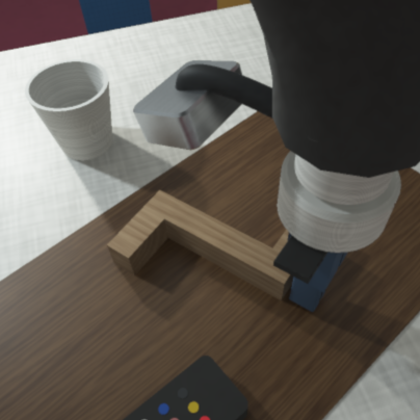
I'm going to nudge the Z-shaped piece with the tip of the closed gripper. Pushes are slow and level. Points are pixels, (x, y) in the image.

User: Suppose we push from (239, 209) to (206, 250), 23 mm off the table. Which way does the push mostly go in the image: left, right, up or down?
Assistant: down

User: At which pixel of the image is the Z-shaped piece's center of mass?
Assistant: (217, 242)

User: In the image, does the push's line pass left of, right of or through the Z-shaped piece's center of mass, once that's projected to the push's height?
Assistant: Through it

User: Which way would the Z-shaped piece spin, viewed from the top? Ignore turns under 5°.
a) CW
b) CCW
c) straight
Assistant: c
